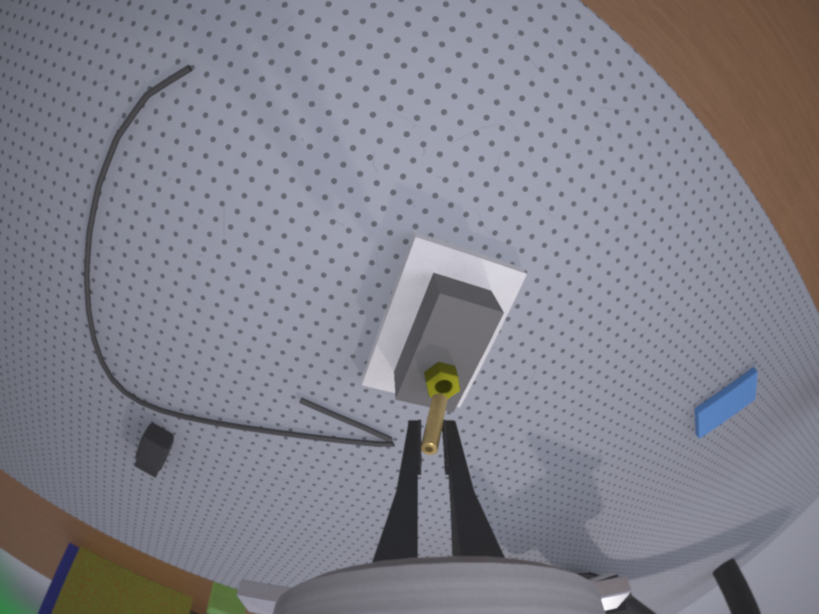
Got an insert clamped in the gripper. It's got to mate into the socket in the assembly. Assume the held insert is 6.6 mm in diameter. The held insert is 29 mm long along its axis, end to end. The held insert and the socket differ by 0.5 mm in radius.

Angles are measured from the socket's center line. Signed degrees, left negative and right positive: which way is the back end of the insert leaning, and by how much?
-15.0°

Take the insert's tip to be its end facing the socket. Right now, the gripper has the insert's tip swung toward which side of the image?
Right

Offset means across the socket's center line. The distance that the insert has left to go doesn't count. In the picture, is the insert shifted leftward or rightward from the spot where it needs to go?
It's shifted leftward.

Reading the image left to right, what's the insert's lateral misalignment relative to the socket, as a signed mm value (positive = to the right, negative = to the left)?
-2.7 mm
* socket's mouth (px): (443, 387)
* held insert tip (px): (439, 399)
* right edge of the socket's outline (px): (451, 385)
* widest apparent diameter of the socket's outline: 17 px
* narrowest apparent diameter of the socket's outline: 13 px
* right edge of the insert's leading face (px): (447, 398)
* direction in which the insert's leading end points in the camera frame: [0.19, -0.48, 0.85]
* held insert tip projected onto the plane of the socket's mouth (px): (437, 387)
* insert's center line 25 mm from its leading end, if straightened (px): (447, 440)
